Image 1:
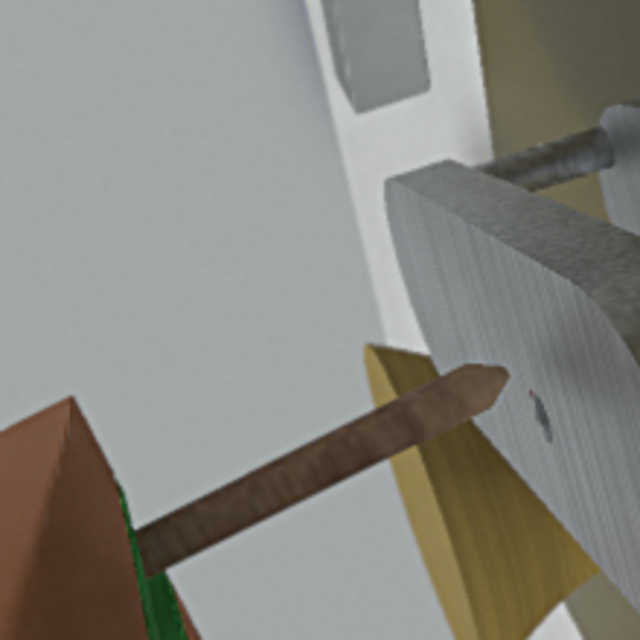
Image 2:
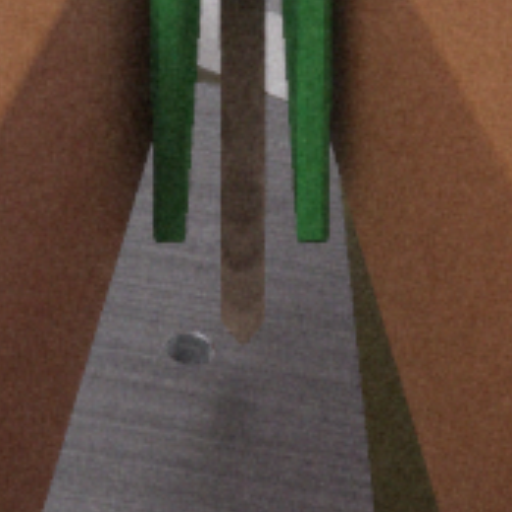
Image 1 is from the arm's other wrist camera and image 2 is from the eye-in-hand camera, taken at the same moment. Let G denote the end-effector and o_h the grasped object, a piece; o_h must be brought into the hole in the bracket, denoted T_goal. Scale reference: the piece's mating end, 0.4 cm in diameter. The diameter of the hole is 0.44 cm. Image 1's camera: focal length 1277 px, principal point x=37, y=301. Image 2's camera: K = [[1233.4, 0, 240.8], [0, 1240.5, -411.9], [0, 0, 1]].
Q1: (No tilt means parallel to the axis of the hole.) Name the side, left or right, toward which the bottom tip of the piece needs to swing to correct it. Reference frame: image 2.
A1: left
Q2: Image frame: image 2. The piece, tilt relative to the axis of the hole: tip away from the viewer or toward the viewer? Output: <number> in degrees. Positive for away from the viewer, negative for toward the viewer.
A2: 6
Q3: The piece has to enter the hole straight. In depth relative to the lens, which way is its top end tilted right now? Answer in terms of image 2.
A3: Toward the lens
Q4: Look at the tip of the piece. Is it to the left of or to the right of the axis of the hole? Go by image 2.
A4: Right
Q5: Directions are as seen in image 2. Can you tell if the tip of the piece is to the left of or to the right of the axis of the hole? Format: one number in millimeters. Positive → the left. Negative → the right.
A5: -5
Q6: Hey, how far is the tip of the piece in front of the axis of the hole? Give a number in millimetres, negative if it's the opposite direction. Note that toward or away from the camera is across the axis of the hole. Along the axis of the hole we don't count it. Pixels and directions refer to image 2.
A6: 0
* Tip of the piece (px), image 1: x=506, y=371
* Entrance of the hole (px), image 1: x=541, y=416
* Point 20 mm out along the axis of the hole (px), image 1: x=302, y=485
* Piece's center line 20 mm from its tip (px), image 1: x=283, y=483
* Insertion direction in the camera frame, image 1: [0.94, -0.30, -0.14]
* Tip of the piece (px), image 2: x=242, y=340
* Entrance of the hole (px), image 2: x=189, y=347
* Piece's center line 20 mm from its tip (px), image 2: x=243, y=133
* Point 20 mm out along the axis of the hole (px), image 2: x=223, y=133
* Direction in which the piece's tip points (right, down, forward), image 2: [0.00, 0.99, 0.14]
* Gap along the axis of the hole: 2 mm
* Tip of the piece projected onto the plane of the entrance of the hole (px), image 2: x=239, y=359
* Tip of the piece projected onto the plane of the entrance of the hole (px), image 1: x=528, y=365
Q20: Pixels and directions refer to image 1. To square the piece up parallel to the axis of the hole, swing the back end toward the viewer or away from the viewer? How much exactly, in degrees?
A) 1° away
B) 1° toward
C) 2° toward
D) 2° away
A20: D
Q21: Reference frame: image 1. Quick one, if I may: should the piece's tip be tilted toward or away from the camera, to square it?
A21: Toward
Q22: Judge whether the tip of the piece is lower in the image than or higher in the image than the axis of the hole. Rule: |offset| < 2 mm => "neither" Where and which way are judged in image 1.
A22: Higher
